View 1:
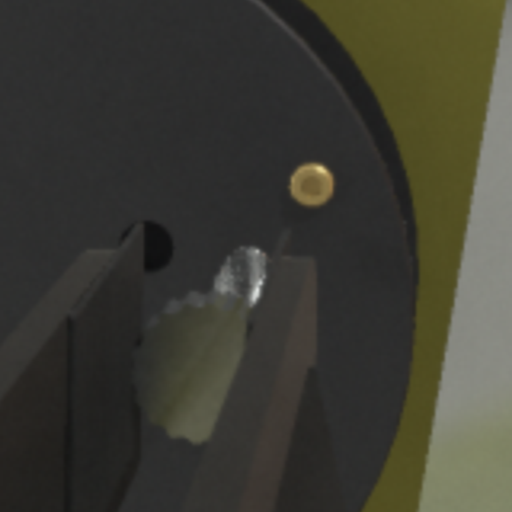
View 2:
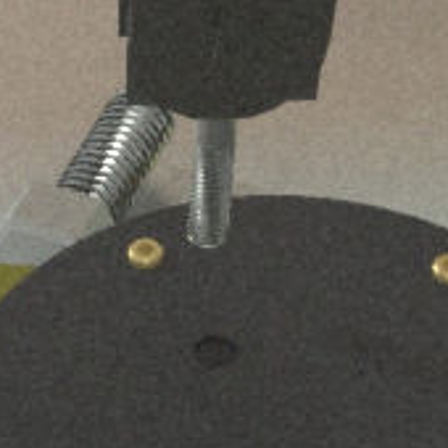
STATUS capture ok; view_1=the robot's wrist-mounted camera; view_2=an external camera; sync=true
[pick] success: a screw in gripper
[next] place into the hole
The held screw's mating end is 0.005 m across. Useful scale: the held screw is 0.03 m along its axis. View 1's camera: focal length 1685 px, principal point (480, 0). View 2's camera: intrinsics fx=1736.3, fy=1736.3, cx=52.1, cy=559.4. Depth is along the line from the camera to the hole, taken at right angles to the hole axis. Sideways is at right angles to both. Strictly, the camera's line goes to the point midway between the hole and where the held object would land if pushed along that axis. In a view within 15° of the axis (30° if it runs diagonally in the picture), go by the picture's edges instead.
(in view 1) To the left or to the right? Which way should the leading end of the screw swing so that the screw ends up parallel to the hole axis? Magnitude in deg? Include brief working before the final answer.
Leading end at (248, 270)
30 mm back along its center line: (203, 372)
If it were straight, that would be at (203, 372)
The difference has a component of 0.0 px to the left
At about 12.17 px/mm, that's 0.0 / 12.17 = 0.0 mm
Its back end leans asin(0.0 / 30) = 0° that way
=> 0°
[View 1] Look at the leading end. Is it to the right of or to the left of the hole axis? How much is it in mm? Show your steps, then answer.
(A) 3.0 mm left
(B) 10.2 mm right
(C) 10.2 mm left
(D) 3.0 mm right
Leading end at (248, 270), hole at (146, 247)
Gap along the axis ≈ 8.7 mm
Pushed straight in, it lands at (258, 247)
Its miss has a component of 97.5 px to the right
Scale that way ≈ 9.56 px/mm
Offset = 97.5 / 9.56 = 10.2 mm
=> B
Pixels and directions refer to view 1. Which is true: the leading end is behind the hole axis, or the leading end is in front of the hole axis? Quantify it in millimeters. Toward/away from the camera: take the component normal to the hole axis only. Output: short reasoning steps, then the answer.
View 1: leading end at (248, 270), hole at (146, 247)
View 2: leading end at (207, 235), hole at (215, 352)
Let g be the gap along the axis, d the offset away from view 1's camera, and s the offset to the right in view 1
s ≈ 10.2 mm
In view 1 it looks -3.6 mm out along the axis: 0.31 g + 0.95 d - 0.08 s = -3.6
In view 2 it looks 14.3 mm out along the axis: 0.68 g - 0.22 d + 0.7 s = 14.3
Solving: g = 8.7 mm, d = -5.8 mm
=> In front, 5.8 mm
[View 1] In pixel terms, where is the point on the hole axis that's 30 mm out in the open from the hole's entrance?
(83, 339)
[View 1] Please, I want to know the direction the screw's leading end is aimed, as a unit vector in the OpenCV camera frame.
[-0.01, -0.12, 0.99]
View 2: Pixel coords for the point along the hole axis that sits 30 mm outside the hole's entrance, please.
(234, 167)
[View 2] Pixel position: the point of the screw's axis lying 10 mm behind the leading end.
(212, 174)
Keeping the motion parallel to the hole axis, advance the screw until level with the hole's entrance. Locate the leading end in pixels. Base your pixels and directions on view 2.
(202, 285)
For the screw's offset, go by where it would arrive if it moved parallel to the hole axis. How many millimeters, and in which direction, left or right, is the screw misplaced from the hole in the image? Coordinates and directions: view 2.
2.4 mm, left
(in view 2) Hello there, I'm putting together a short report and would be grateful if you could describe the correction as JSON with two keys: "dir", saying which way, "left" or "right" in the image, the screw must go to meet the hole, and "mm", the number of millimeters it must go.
{"dir": "right", "mm": 2.4}
